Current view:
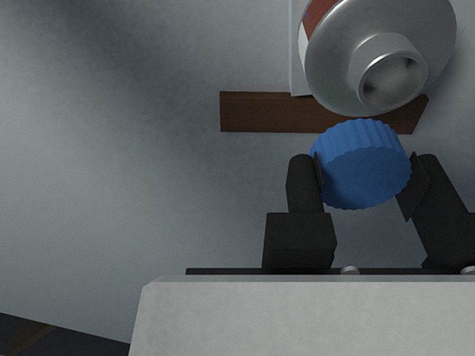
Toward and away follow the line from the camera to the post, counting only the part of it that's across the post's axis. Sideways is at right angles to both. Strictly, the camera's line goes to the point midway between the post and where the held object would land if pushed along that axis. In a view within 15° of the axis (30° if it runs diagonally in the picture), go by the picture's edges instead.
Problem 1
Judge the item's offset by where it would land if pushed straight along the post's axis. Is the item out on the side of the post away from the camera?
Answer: Yes
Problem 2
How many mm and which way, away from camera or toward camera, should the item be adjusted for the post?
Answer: 4.8 mm toward the camera.
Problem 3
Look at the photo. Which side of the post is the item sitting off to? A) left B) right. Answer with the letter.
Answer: A
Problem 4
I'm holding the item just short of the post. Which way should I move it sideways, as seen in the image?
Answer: Right.
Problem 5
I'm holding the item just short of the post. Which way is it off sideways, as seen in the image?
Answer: Left.
